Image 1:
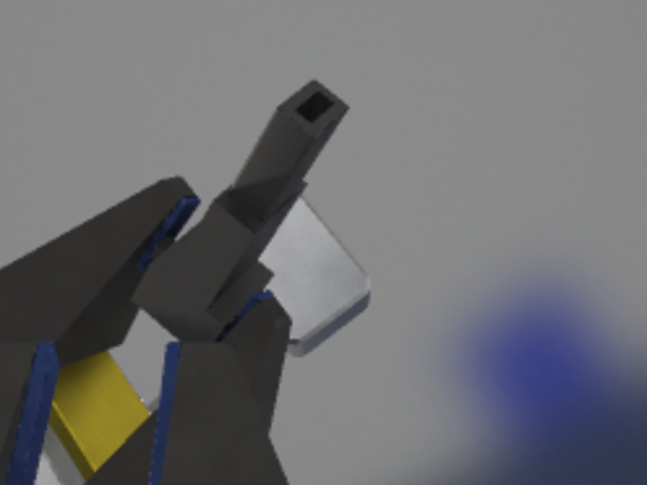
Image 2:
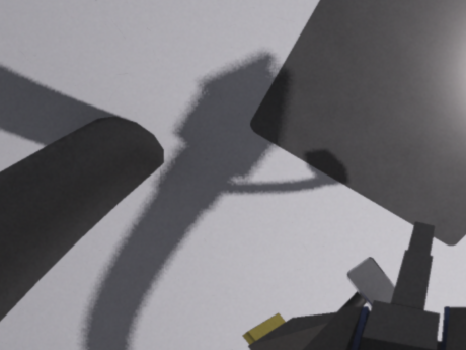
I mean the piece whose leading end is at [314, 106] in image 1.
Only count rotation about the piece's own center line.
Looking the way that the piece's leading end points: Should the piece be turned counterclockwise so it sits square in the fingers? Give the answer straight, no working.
Yes
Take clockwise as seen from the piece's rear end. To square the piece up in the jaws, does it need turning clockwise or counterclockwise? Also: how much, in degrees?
Counterclockwise, 16.4°
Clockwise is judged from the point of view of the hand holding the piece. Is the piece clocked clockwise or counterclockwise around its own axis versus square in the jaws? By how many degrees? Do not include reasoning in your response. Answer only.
Clockwise, 16.4°
